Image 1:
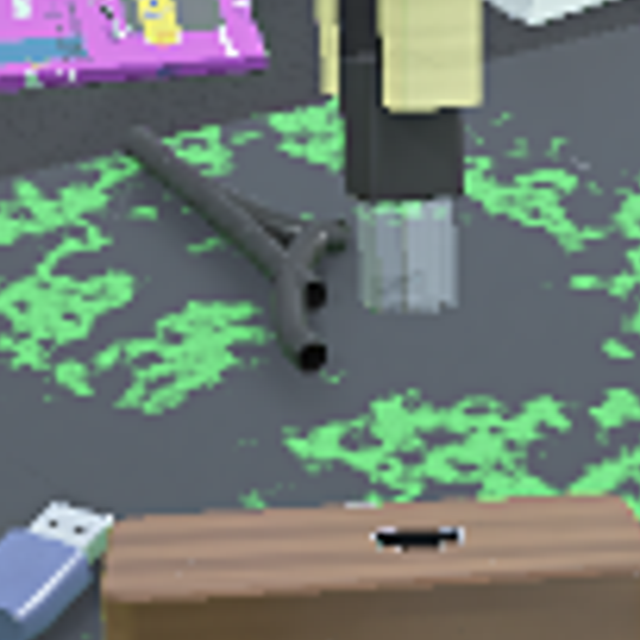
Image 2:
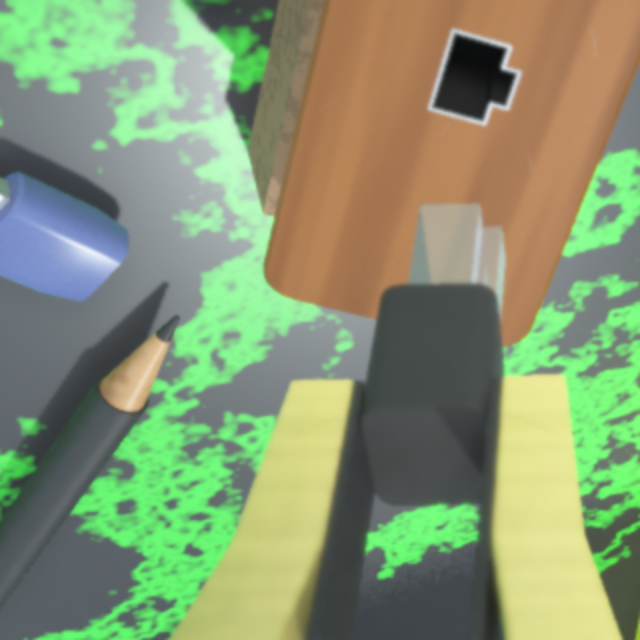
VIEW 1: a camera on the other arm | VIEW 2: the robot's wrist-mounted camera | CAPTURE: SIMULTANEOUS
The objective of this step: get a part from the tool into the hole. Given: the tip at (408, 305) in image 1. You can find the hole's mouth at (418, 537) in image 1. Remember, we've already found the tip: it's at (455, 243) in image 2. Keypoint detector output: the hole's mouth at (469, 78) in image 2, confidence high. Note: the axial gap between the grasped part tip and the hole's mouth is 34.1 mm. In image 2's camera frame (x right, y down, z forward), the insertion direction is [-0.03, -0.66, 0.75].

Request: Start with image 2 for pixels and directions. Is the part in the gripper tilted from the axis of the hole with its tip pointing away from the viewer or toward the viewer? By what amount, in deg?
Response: 0°
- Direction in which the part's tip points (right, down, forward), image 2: [-0.03, -0.66, 0.75]
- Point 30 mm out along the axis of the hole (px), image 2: (451, 217)
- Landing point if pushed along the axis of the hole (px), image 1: (417, 539)
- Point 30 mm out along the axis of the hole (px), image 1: (410, 333)
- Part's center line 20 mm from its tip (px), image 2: (440, 364)
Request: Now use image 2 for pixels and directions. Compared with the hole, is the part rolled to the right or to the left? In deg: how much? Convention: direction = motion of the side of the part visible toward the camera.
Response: 20° left
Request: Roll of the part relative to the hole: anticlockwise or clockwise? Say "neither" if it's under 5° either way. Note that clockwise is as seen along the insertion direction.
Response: Anticlockwise
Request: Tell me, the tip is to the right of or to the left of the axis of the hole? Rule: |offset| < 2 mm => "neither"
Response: neither
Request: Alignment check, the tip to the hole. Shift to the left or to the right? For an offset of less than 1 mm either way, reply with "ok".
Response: ok
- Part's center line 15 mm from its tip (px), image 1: (404, 195)
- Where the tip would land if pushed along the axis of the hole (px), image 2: (475, 81)
